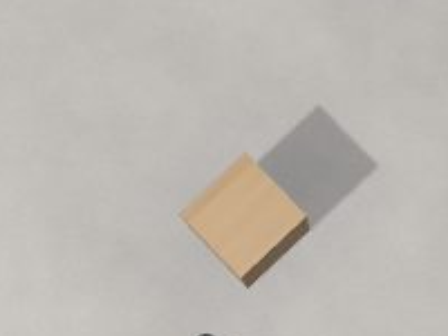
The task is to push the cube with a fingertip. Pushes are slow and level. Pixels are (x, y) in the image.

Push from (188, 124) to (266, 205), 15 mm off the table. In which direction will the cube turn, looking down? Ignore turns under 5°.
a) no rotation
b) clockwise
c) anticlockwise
b
